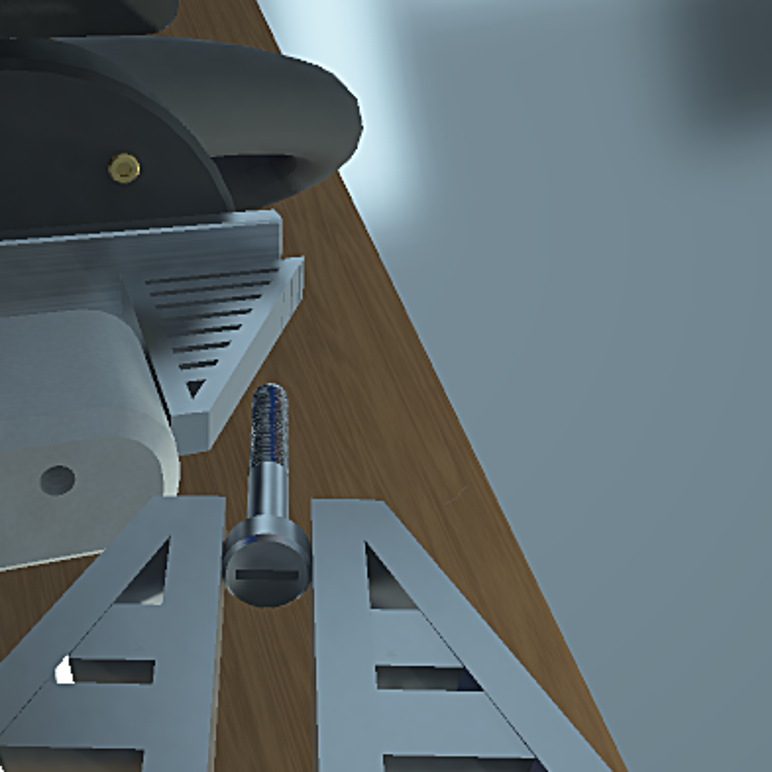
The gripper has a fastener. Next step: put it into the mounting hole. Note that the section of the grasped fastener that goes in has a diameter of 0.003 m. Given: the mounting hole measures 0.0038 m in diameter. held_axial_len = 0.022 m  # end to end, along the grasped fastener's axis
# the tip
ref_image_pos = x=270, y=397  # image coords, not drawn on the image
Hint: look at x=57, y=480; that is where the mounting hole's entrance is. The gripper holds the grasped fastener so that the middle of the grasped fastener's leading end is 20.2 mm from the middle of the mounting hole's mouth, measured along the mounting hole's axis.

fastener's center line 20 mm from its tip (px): x=267, y=553
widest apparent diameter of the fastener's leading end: 35 px
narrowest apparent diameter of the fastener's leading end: 31 px
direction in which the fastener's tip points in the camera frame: [0.01, -0.31, 0.95]
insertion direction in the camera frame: [-0.29, -0.32, 0.90]
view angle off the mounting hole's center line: 35 degrees
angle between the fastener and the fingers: 19 degrees
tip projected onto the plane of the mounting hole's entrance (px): x=214, y=302
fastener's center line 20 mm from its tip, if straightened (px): x=359, y=550

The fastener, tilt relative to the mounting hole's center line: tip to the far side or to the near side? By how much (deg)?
far side, 5 degrees

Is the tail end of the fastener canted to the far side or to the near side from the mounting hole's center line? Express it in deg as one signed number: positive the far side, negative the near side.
-5

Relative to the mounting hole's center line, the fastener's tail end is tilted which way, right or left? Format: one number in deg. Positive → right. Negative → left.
-17

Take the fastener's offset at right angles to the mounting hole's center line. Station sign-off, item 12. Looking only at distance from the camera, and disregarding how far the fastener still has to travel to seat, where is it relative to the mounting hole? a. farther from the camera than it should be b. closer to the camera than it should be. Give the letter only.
b

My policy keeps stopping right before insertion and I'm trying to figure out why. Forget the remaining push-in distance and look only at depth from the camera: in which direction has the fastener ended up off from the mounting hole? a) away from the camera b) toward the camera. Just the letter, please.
b
